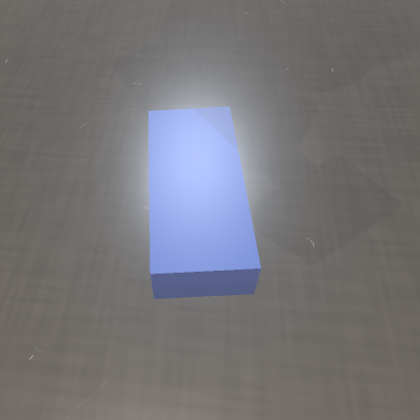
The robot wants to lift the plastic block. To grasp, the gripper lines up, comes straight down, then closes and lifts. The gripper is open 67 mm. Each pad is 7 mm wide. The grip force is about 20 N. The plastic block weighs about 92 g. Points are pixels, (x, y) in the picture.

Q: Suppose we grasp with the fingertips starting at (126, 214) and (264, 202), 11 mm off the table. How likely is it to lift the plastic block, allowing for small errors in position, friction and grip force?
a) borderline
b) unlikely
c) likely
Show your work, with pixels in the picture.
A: Way in: clear.
The fingers overlap it by 13 mm from their tips.
Width at the pads: 44 mm
Once gripped, the pads press on it head-on.
Weight: about 92 g
Center of mass: (195, 193), 8 mm horizontally from the middle of where it's gripped
The pads can hold that.
Answer: c
